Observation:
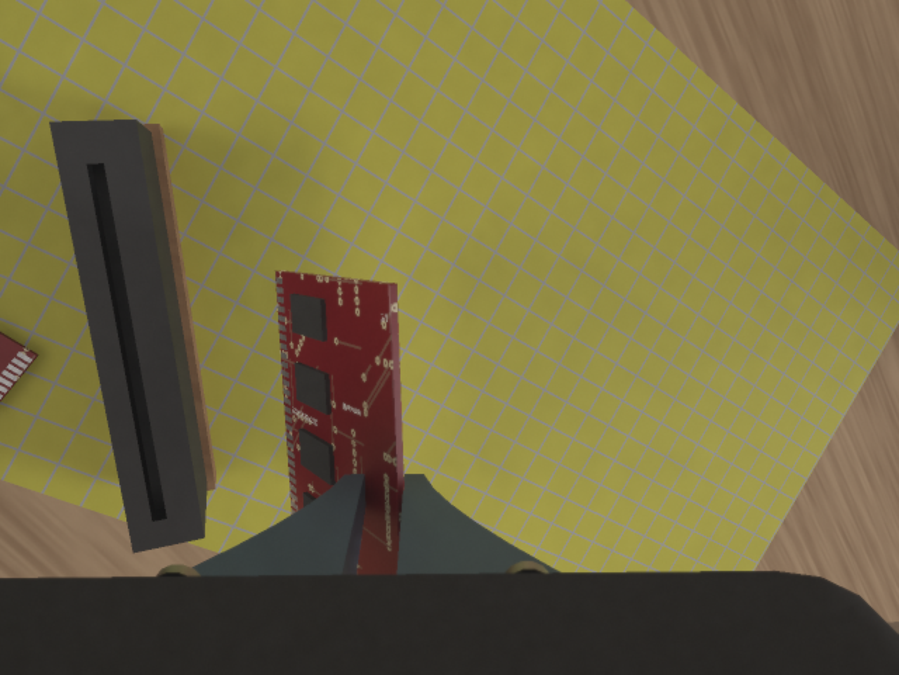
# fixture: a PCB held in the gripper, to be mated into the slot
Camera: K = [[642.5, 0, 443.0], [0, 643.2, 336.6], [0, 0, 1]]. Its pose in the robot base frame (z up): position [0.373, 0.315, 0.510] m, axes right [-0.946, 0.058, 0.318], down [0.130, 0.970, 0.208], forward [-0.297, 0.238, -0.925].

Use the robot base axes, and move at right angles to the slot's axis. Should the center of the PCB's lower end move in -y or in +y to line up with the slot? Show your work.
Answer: Move right ≈ -34.0 mm, along [-0.98, 0.18, 0.00]
Move away from the camera ≈ -17.0 mm, along [0.18, 0.98, 0.00]
y: -34.0 × 0.18 + -17.0 × 0.98 = -22.8 mm
Answer: -y

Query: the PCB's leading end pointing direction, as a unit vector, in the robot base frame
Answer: [0.30, 0.03, -0.95]

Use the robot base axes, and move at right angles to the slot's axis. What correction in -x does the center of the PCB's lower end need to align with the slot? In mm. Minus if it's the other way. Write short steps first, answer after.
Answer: Move right ≈ -34.0 mm, along [-0.98, 0.18, 0.00]
Move away from the camera ≈ -17.0 mm, along [0.18, 0.98, 0.00]
x: -34.0 × -0.98 + -17.0 × 0.18 = 30.3 mm
Answer: -30.3

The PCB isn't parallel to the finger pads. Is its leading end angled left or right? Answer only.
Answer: Left

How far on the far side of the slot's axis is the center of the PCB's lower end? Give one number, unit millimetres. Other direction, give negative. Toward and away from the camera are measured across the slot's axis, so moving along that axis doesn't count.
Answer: 17.0

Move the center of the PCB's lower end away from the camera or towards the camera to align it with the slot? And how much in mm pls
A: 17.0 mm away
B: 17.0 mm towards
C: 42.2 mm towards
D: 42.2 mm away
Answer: B

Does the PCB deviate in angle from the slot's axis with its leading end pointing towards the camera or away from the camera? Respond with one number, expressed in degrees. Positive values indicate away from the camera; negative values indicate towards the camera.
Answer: 5

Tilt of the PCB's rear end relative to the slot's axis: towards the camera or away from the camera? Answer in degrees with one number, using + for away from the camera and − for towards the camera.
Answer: -5

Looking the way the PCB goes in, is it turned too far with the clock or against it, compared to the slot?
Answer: With it

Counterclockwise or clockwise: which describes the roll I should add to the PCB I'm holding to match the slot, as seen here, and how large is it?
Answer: Counterclockwise, 4°.

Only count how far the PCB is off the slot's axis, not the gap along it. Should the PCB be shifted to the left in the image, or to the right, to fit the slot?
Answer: It should be shifted to the left.

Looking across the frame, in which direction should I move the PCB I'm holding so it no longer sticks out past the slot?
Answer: To the left.

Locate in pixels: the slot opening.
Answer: (129, 354)

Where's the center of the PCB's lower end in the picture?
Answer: (289, 445)

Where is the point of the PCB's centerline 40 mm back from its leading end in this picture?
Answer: (381, 505)

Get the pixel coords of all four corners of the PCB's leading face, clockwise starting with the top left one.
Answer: (275, 278), (282, 278), (303, 596), (297, 599)

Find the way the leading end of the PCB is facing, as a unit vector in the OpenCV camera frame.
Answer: [-0.58, -0.13, 0.80]

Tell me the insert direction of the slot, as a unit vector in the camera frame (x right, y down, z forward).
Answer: [-0.32, -0.21, 0.92]

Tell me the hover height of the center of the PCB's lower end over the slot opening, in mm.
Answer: 10.3 mm

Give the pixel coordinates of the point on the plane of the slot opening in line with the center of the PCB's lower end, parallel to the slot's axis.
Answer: (285, 429)
